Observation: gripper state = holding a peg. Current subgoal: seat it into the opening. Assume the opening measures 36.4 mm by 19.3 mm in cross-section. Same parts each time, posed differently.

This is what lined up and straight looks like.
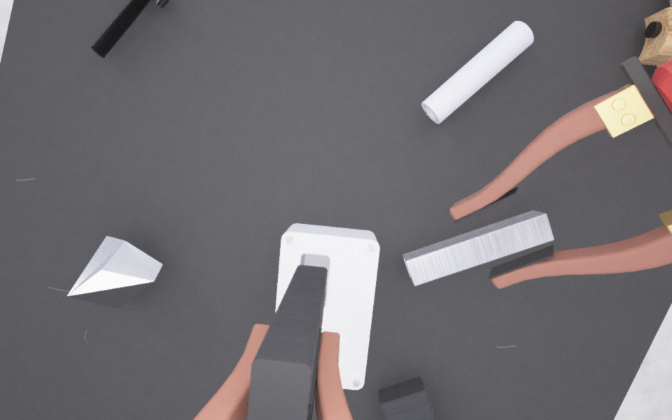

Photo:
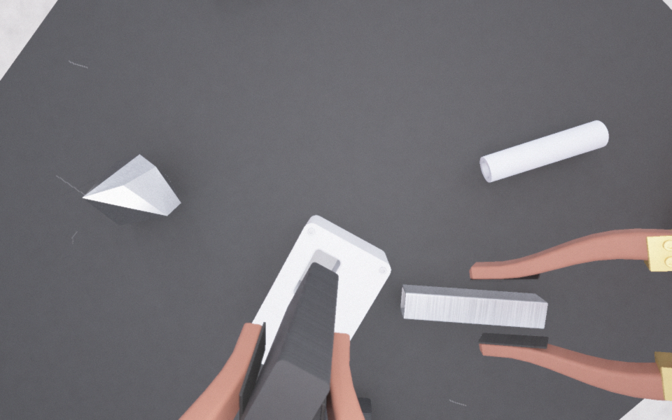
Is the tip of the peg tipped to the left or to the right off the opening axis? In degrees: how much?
0 deg
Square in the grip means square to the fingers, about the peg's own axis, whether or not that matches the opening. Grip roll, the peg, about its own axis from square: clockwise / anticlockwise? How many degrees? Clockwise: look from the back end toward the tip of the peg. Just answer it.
23 deg clockwise
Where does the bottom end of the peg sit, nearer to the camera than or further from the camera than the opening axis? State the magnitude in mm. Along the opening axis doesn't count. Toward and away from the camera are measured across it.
0.0 mm
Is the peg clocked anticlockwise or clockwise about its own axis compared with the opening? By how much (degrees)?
0 deg
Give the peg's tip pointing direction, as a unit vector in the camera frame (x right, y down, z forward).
[0.04, -0.15, 0.99]
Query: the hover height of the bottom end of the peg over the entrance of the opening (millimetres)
29.0

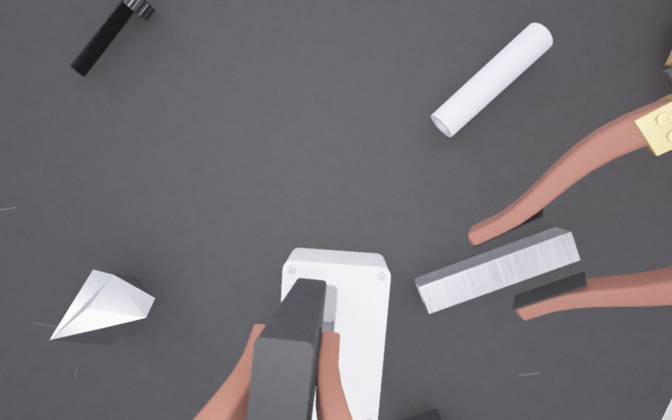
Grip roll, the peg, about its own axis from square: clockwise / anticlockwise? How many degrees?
0 deg
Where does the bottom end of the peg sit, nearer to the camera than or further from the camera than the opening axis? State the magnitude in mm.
3.6 mm nearer
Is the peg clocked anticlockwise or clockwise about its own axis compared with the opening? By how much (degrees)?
2 deg clockwise
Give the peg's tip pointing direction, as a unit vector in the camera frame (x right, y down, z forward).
[0.02, 0.00, 1.00]
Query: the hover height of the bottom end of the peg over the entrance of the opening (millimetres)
3.2

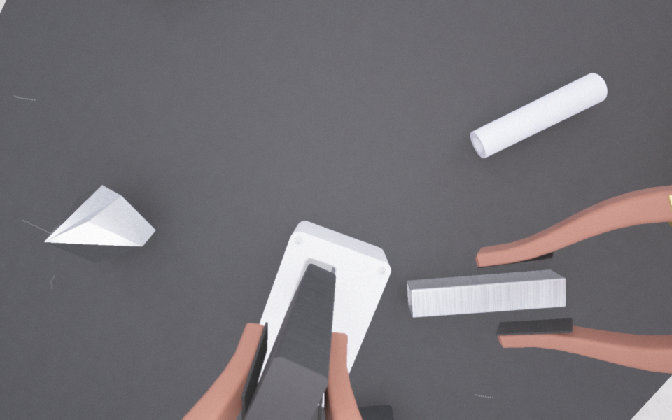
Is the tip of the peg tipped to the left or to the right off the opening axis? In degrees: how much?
1 deg right
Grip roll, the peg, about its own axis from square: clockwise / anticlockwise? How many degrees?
19 deg clockwise
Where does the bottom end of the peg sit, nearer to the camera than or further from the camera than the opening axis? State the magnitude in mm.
0.2 mm further
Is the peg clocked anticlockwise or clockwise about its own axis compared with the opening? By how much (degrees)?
4 deg clockwise
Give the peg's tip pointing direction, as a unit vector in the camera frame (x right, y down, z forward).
[0.03, -0.13, 0.99]
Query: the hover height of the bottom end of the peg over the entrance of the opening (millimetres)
8.3
